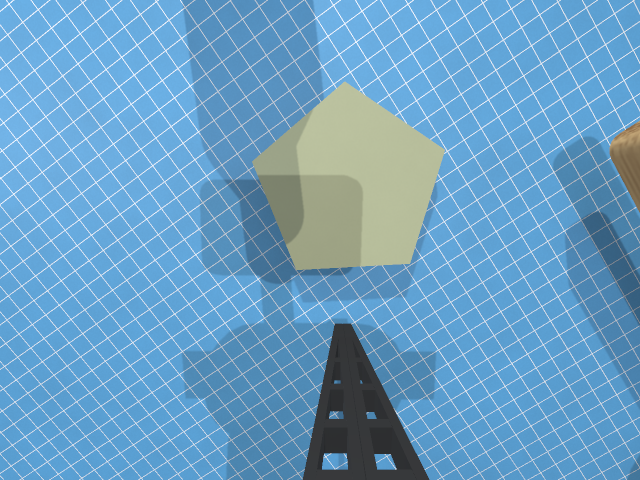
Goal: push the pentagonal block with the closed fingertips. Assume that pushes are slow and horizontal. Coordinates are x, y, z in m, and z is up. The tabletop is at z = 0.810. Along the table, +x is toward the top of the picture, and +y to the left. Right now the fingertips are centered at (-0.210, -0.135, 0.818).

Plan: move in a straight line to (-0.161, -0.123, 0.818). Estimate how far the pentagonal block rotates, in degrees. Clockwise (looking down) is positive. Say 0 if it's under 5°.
14

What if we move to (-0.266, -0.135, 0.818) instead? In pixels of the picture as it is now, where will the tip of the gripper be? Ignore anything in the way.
(341, 437)

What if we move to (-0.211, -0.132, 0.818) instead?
(336, 333)
